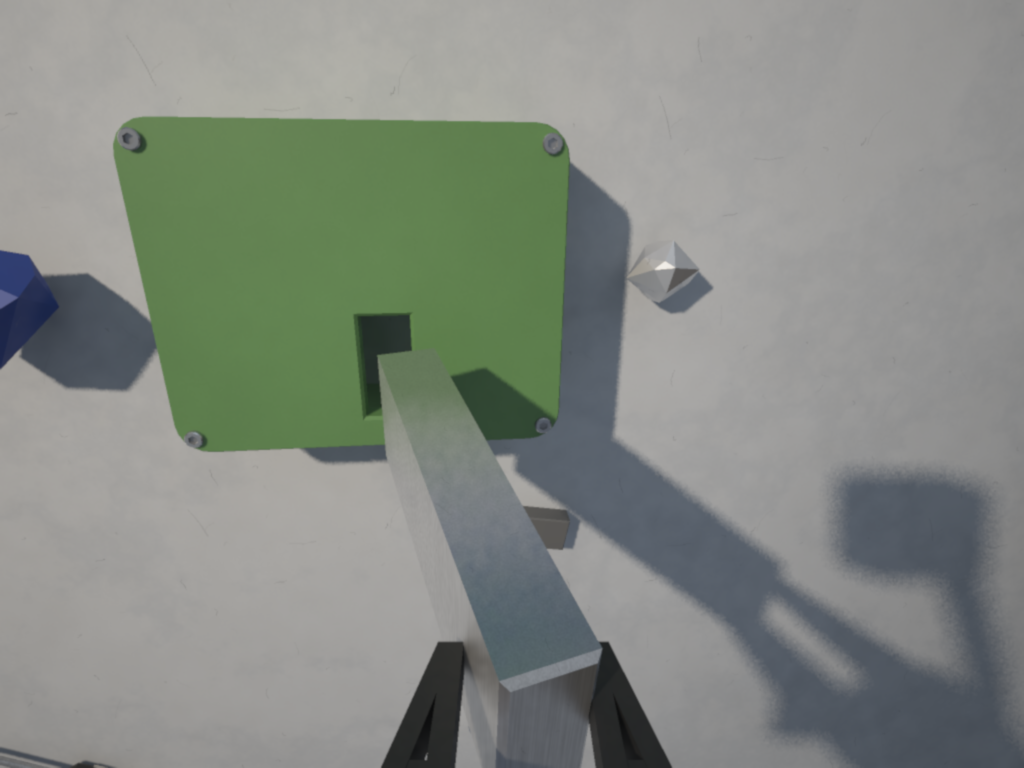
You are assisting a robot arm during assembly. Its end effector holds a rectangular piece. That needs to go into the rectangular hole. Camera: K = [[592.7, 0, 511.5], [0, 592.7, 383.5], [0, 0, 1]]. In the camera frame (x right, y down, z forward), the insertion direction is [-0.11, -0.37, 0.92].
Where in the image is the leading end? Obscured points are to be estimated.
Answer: (408, 401)
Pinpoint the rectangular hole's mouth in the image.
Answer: (387, 368)
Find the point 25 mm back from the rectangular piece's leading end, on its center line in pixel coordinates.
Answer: (428, 451)
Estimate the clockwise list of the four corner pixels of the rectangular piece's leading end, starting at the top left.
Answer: (381, 356), (429, 350), (432, 441), (389, 449)
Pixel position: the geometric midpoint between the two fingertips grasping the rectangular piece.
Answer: (523, 655)
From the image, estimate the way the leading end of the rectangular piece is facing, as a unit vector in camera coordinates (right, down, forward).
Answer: [-0.35, -0.48, 0.80]
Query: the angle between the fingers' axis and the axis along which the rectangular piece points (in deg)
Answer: 24
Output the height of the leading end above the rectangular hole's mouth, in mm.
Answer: 19.3
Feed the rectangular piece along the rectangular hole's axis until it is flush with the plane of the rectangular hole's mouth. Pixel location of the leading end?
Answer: (411, 377)
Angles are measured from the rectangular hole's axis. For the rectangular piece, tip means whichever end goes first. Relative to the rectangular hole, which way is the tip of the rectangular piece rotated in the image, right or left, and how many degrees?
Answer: Left, 16 degrees
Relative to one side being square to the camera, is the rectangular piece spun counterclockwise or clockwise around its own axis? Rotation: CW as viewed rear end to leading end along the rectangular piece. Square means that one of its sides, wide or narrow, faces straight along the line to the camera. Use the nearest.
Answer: Clockwise
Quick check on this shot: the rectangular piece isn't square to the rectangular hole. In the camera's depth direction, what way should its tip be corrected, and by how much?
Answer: Away from the camera, 5°
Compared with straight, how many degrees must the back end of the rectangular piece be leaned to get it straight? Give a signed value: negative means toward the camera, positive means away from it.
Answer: -5°
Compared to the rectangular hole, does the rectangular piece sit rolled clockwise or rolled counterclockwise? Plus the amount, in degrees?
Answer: 0°
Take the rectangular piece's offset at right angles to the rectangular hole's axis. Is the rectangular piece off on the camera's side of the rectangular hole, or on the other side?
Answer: the other side
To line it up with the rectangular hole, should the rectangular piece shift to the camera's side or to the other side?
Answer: the camera's side
